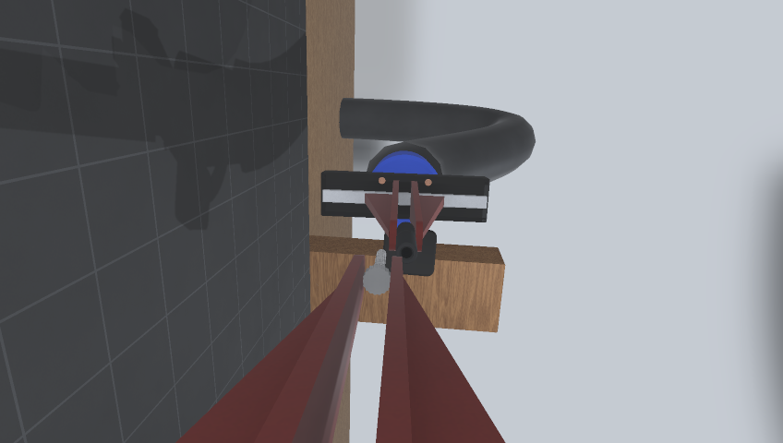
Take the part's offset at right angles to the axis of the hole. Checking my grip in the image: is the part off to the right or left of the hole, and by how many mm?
Left, 10.0 mm
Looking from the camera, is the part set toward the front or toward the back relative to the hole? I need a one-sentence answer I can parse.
It is set toward the back.
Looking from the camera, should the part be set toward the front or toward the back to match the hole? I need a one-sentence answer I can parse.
It should be set toward the front.
